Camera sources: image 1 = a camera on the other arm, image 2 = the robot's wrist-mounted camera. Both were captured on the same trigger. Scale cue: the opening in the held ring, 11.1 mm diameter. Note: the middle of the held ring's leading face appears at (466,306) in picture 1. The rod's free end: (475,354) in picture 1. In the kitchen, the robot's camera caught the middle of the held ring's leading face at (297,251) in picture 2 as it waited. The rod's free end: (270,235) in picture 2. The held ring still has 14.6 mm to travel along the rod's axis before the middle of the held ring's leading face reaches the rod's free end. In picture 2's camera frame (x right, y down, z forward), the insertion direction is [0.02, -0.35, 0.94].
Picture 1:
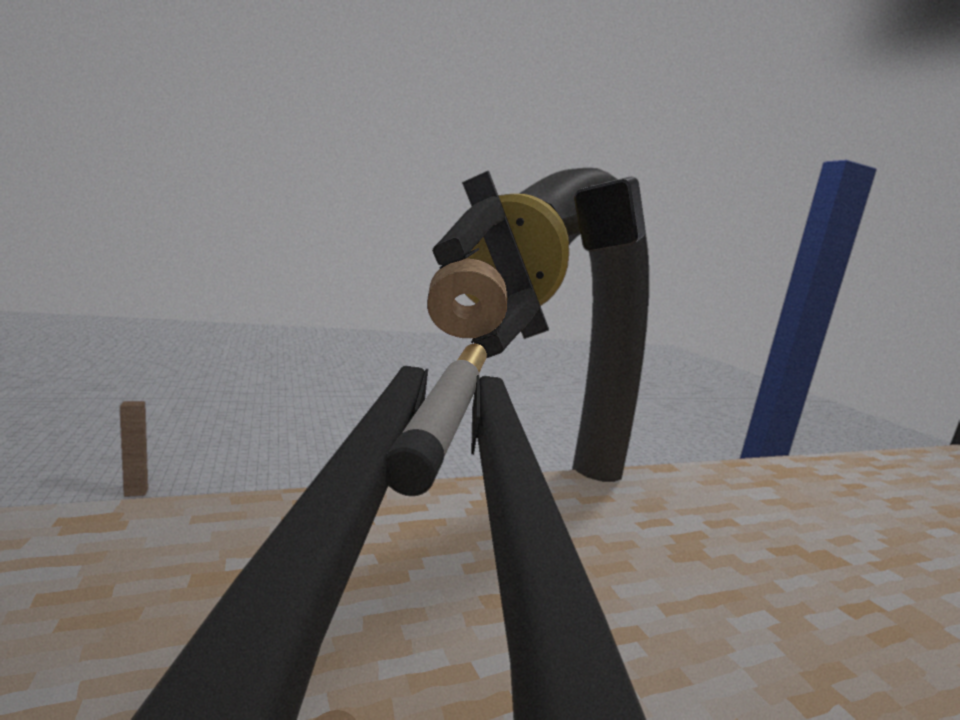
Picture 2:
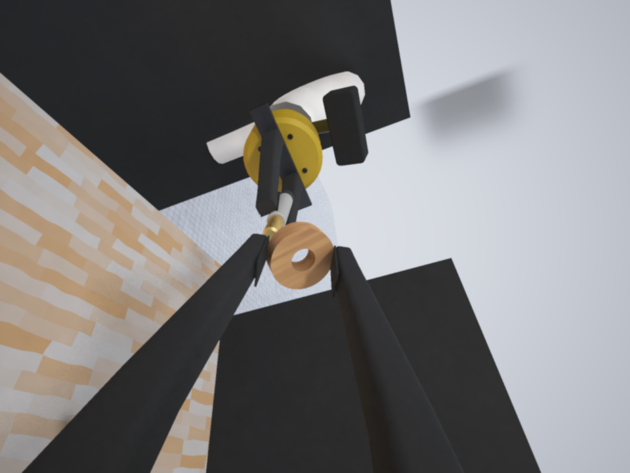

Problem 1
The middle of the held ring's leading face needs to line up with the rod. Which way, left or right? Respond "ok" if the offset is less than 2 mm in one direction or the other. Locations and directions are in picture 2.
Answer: left
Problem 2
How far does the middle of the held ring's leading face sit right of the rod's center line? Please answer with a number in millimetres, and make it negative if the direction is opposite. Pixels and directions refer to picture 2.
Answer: +15
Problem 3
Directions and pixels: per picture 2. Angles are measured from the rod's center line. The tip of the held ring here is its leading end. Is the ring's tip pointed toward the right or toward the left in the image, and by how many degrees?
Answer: Toward the left, 22°
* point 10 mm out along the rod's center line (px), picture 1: (479,345)
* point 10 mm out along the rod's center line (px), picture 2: (267,242)
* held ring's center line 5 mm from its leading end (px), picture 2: (300,255)
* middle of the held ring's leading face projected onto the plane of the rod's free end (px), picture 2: (299,239)
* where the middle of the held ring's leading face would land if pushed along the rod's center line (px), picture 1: (458,316)
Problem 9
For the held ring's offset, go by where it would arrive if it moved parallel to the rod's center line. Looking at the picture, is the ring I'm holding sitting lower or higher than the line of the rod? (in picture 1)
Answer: higher
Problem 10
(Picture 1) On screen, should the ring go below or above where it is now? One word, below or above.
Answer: below
